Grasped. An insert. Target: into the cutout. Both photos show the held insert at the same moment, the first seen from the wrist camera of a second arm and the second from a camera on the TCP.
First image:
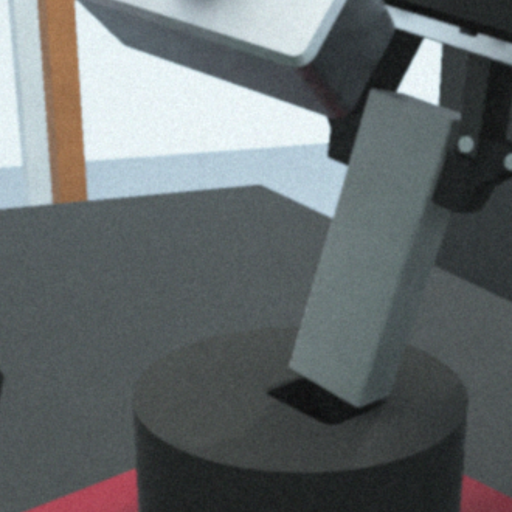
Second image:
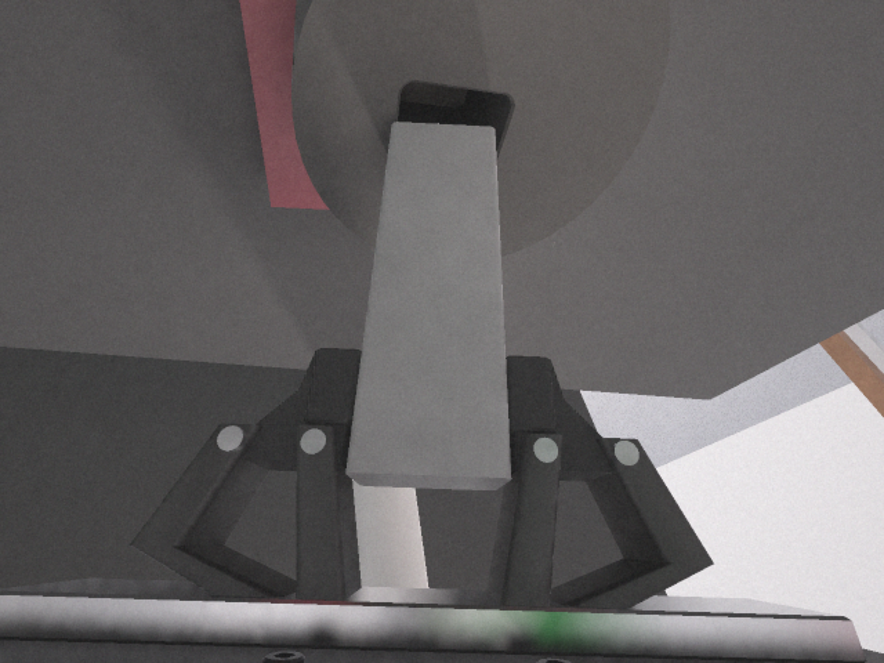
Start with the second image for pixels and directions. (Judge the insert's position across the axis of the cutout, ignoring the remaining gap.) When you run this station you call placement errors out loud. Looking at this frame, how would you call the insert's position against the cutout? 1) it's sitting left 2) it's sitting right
1

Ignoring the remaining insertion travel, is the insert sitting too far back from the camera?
Yes.

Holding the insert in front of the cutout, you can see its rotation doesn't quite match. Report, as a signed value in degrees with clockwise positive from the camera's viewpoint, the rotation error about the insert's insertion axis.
-10 degrees

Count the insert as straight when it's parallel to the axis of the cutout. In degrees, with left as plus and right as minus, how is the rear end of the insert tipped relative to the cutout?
+14°

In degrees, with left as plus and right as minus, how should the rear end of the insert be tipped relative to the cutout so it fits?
-14°

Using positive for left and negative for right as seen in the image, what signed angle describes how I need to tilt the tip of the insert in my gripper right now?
14°

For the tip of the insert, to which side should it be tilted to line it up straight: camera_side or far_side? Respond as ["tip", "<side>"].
["tip", "far_side"]

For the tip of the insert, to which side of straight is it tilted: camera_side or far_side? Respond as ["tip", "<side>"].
["tip", "camera_side"]
